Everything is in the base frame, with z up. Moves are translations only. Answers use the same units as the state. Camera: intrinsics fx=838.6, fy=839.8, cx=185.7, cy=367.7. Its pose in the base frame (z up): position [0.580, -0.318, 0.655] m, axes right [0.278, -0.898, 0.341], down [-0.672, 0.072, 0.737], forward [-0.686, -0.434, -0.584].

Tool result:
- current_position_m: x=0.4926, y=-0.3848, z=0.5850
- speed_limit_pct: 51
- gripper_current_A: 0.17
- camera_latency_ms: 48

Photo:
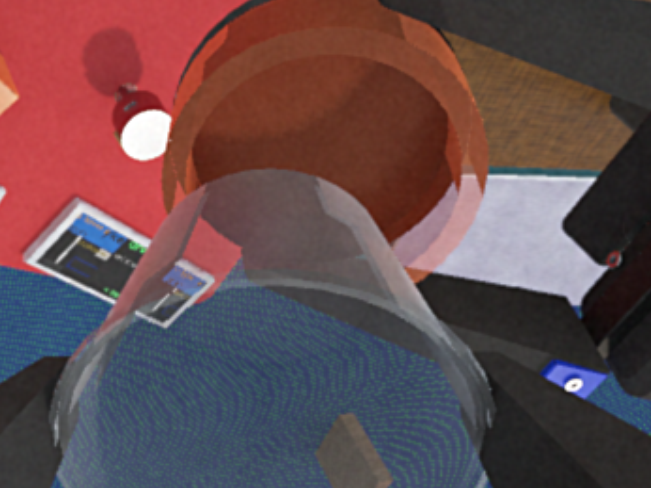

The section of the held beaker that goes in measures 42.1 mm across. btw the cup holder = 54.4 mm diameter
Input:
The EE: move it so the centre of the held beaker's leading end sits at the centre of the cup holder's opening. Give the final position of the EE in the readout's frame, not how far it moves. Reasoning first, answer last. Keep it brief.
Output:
Now at x=0.4926, y=-0.3848, z=0.5850
Move by x=0.0045, y=-0.0202, z=-0.0198
x: 0.4926 + 0.0045 = 0.4971
y: -0.3848 - 0.0202 = -0.4050
z: 0.5850 - 0.0198 = 0.5652
Final answer: x=0.4971, y=-0.4050, z=0.5652

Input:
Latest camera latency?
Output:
48 ms
